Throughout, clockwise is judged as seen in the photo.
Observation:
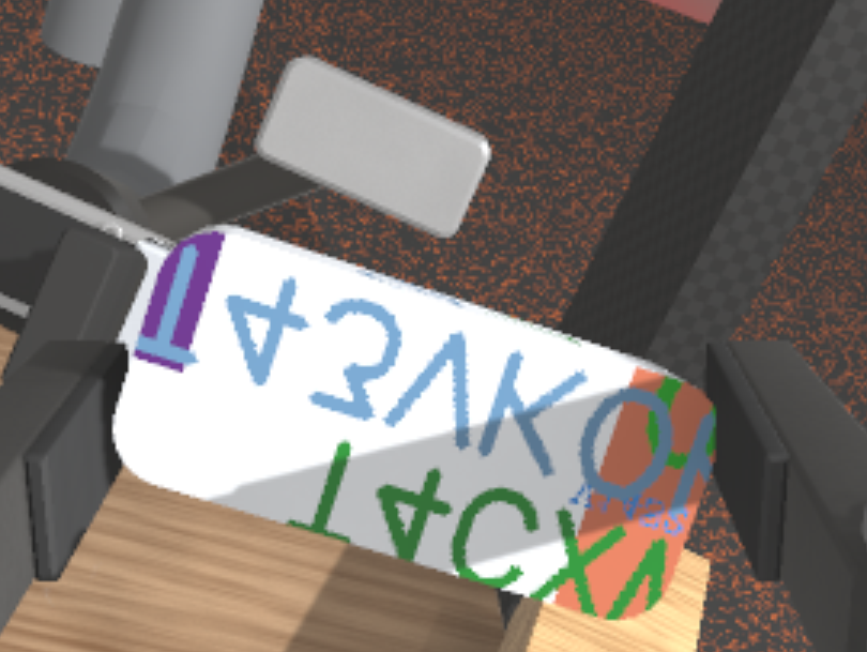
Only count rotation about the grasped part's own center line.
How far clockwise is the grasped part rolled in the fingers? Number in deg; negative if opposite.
19
